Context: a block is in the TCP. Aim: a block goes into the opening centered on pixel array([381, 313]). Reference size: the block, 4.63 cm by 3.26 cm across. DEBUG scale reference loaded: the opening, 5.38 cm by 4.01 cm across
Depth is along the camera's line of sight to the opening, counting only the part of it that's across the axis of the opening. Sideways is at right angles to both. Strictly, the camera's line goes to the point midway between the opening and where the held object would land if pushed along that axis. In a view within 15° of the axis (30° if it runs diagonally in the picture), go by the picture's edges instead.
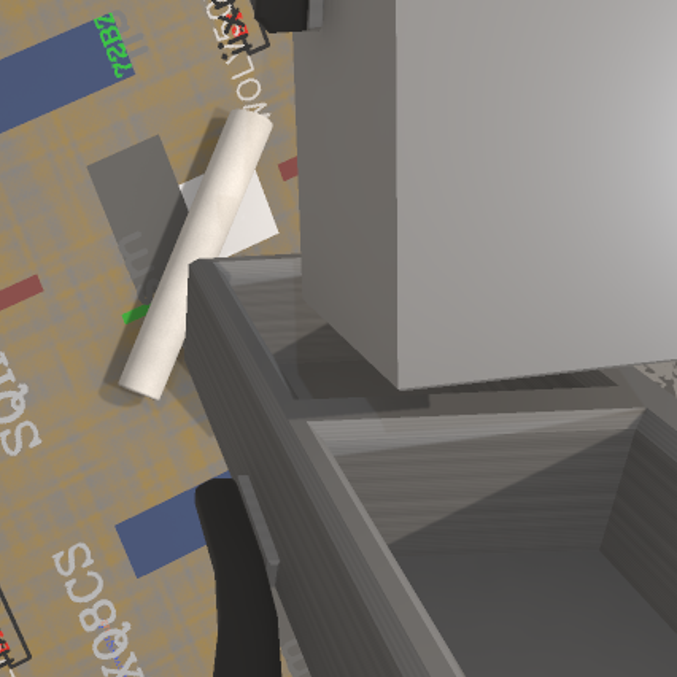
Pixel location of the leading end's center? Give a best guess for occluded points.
(463, 325)
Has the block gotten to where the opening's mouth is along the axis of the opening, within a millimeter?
no
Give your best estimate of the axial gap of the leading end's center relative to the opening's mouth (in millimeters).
8
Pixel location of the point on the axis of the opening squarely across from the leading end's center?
(387, 267)
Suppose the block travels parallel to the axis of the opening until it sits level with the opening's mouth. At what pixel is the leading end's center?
(453, 377)
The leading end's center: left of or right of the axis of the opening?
right
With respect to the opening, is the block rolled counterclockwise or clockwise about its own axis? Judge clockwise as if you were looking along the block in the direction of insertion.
clockwise
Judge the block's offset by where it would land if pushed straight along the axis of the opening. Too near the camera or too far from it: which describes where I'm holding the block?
Too near the camera.
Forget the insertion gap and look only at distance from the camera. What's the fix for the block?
Move it away from the camera.
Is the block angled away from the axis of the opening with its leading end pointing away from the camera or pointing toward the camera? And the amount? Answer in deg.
6 deg toward
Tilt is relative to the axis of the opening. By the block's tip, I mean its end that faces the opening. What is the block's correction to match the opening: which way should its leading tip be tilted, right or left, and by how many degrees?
Left, 8 degrees
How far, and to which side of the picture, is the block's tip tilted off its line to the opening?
8° to the right
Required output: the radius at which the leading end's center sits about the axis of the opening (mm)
24
